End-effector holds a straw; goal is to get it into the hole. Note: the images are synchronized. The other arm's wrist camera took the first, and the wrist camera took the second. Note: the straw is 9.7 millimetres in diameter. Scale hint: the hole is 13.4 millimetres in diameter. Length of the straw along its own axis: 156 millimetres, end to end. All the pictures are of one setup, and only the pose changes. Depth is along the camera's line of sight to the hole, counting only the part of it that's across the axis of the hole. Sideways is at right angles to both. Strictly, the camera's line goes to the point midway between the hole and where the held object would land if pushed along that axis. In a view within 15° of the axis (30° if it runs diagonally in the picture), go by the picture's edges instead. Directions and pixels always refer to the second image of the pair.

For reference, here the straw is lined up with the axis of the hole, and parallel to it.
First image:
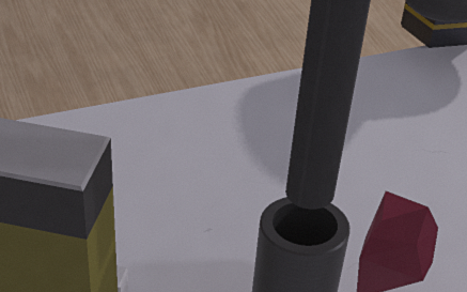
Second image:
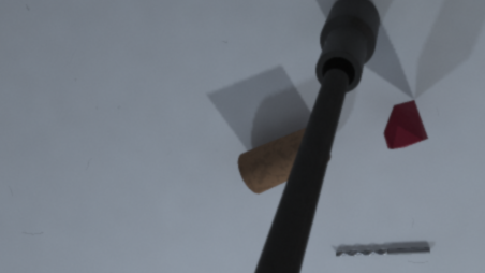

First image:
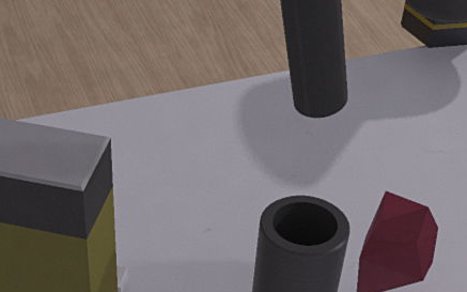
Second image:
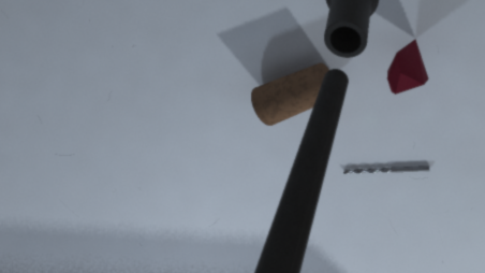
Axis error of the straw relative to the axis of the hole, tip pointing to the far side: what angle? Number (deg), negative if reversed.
13
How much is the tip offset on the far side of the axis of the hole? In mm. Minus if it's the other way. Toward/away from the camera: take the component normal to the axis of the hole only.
-1.3
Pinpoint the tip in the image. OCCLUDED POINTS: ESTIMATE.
(336, 80)

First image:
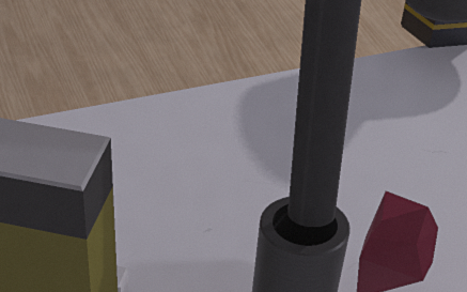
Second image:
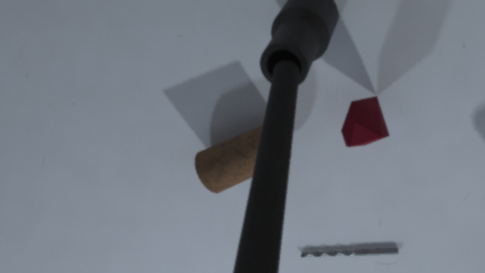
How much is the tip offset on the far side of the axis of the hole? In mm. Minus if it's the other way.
1.1
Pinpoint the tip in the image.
(286, 72)

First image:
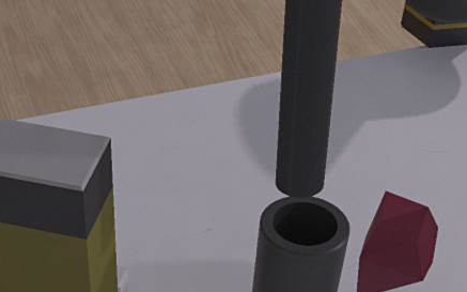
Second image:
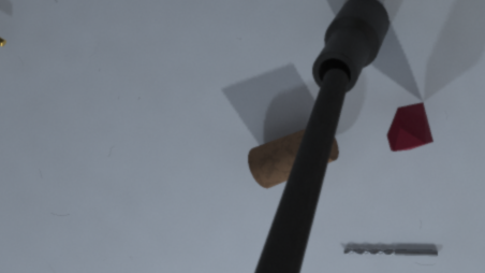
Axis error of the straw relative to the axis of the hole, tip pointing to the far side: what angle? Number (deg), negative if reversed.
3
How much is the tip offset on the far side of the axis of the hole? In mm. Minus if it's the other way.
-2.2
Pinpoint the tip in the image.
(336, 80)

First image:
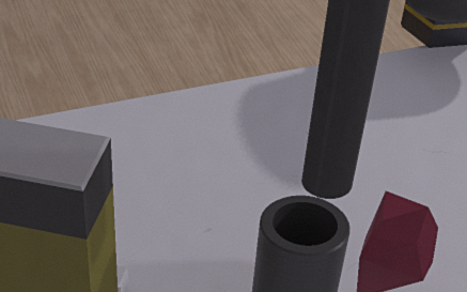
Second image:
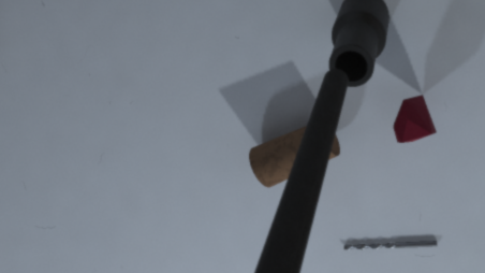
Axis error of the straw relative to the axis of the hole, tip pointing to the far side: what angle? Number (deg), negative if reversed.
0
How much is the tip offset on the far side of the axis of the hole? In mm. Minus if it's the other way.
1.7
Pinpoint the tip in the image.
(336, 80)

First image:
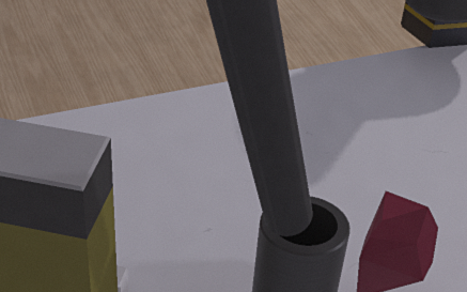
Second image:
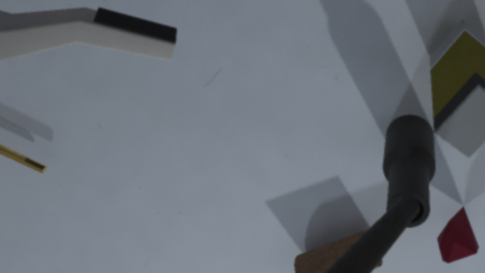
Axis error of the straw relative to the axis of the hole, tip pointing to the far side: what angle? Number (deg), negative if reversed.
20
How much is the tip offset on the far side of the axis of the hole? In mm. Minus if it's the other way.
-4.3
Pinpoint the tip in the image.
(408, 206)
